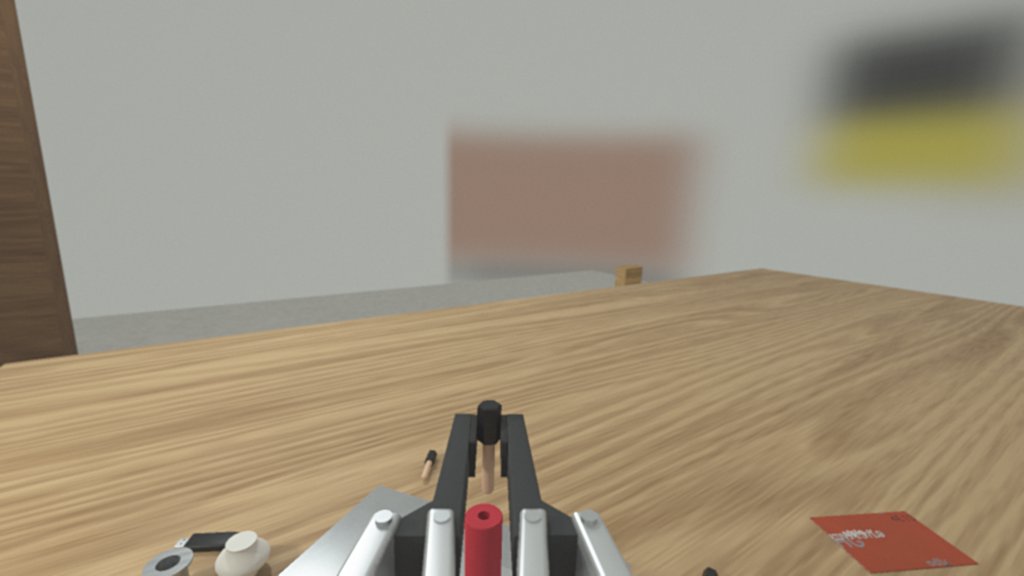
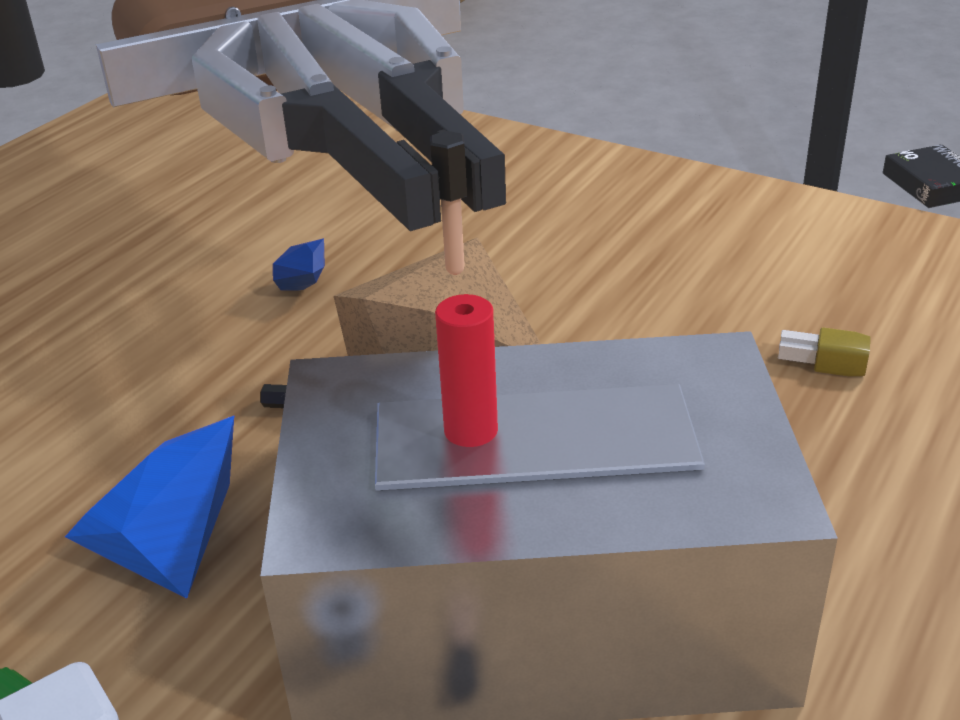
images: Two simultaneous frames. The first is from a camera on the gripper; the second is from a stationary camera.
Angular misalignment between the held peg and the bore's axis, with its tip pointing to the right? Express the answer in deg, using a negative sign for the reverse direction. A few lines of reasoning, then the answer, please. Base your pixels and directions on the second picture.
Tip at (455, 273)
30 mm back along its center line: (449, 171)
If it were straight, that would be at (449, 171)
The difference has a component of 0.0 px to the right
At about 4.01 px/mm, that's 0.0 / 4.01 = 0.0 mm
Its upper end leans asin(0.0 / 30) = 0° that way
So: 0
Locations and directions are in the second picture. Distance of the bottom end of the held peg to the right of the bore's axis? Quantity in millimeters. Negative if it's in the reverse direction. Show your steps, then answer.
Tip at (455, 273), bore at (464, 309)
Gap along the axis ≈ 11.3 mm
Pushed straight in, it lands at (457, 308)
Its miss has a component of 6.6 px to the left
Scale that way ≈ 3.7 px/mm
Offset = 6.6 / 3.7 = 1.8 mm
So: -1.8
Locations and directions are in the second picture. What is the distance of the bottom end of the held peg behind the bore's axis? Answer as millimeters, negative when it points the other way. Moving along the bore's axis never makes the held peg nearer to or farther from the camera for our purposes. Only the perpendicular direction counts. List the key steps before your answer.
The second picture: tip at (455, 273), bore at (464, 309)
The first picture: tip at (487, 493), bore at (483, 515)
Let g be the gap along the axis, d the offset away from the second picture's camera, and s the offset to the right in the second picture
s ≈ -1.8 mm
In the second picture it looks 9.6 mm out along the axis: 0.83 g + 0.55 d = 9.6
In the first picture it looks 8.1 mm out along the axis: 0.78 g - 0.57 d + 0.26 s = 8.1
Solving: g = 11.3 mm, d = 0.4 mm
So: 0.4
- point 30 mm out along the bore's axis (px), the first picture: (485, 449)
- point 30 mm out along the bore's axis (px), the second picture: (458, 211)
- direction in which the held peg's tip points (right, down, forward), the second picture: [0.04, 0.80, 0.59]
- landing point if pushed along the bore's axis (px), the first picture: (487, 517)
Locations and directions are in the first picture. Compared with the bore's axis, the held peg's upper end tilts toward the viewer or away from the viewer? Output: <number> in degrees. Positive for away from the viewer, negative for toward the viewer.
0
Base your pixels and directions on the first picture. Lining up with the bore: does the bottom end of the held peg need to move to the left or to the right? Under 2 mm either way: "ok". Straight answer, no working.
ok
